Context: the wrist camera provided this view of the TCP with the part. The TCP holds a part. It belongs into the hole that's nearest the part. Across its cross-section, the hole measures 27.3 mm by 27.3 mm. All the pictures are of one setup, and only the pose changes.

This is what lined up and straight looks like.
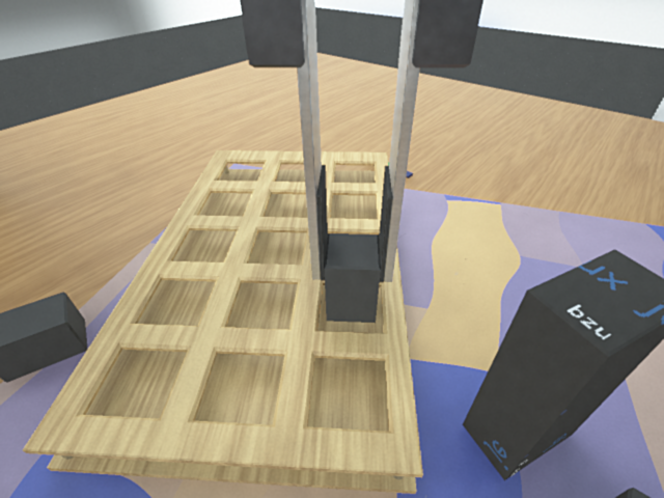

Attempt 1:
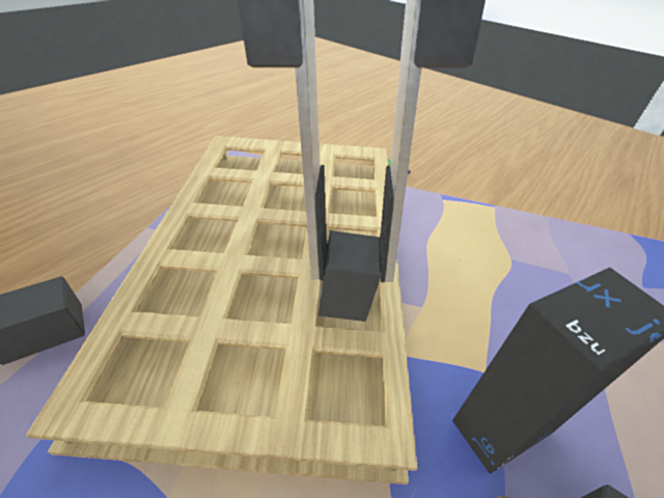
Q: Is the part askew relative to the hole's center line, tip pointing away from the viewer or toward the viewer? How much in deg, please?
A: Away, 2°
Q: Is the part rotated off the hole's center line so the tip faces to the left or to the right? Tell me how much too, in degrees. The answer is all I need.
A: Left, 4°
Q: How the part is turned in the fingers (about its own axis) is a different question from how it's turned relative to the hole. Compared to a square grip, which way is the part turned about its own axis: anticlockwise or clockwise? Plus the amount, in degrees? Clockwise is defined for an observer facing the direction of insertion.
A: 0°
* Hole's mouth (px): [350, 301]

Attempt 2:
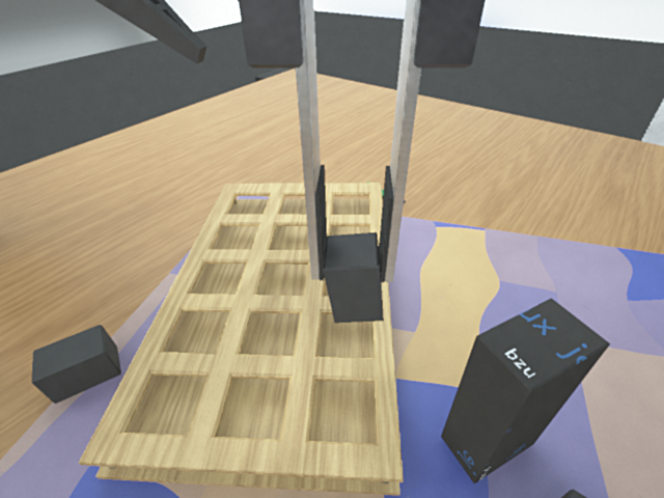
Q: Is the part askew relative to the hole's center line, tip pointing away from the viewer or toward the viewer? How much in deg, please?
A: 0°
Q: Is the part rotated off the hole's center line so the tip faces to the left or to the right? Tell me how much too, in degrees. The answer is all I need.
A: Right, 6°
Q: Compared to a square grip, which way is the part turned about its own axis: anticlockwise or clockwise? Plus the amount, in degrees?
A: 0°
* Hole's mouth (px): [346, 332]

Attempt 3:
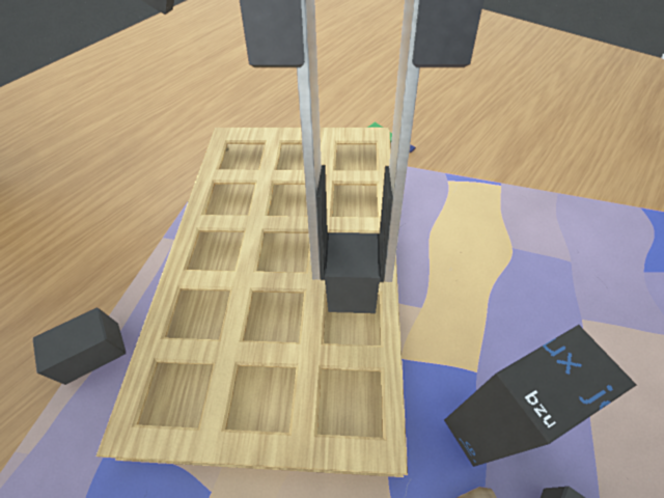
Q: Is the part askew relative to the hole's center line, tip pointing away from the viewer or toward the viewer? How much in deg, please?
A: 0°
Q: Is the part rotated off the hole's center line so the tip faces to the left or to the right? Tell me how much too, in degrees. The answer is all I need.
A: 0°
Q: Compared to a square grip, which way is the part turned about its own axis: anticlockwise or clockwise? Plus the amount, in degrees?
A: 0°
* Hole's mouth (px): [352, 316]

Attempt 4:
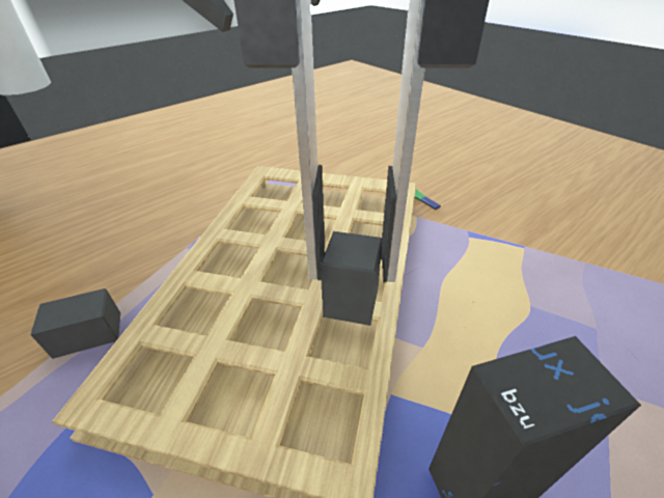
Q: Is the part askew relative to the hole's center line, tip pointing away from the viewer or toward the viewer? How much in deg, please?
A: 0°
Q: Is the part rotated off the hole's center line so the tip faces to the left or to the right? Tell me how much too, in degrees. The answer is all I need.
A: 0°
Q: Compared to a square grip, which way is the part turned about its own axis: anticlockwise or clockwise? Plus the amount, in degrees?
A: Clockwise, 10°
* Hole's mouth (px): [344, 336]

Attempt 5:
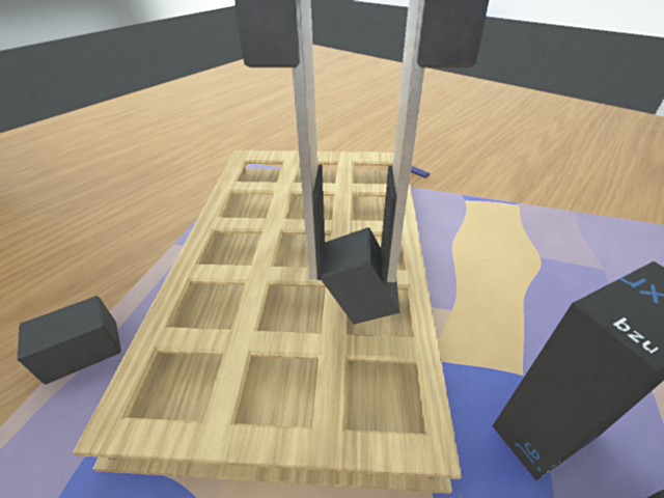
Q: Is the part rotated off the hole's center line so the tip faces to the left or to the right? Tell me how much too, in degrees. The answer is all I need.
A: Right, 26°
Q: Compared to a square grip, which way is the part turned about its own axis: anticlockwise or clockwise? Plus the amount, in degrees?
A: 0°
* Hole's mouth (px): [380, 308]

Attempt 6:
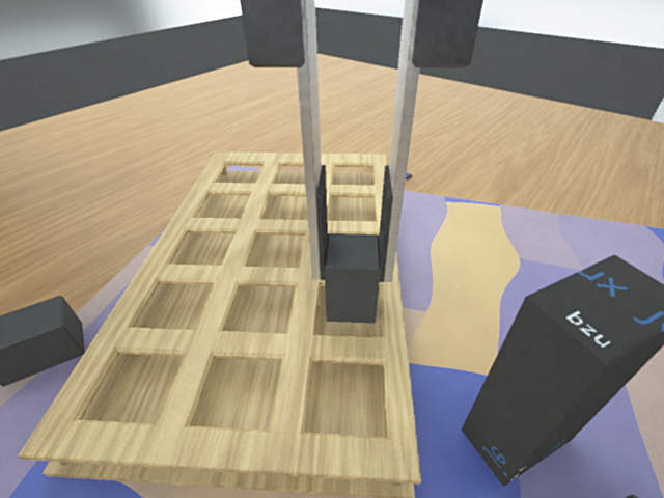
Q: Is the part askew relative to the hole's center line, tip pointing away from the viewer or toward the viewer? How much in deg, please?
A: Toward, 1°
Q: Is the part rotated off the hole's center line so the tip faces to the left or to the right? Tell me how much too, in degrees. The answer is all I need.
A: 0°
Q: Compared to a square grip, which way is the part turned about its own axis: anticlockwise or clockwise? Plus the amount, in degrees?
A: 0°
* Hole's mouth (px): [349, 308]

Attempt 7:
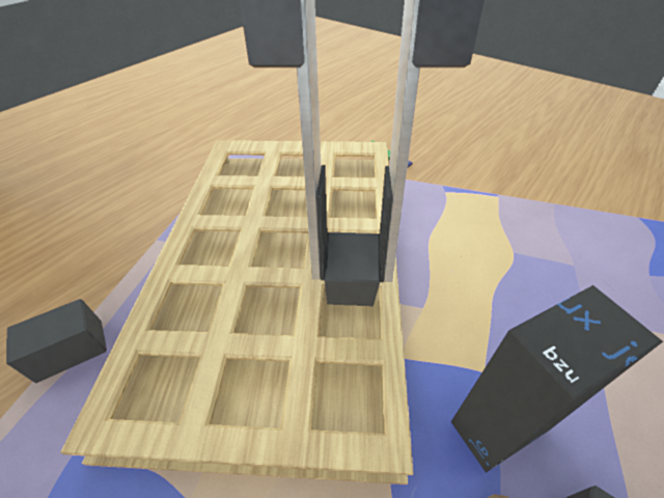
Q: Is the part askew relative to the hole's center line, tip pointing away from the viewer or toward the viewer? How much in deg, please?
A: Away, 18°
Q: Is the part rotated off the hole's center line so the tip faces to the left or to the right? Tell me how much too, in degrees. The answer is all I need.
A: Left, 1°
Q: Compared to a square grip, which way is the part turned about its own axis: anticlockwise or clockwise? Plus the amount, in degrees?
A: 0°
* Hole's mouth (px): [350, 310]
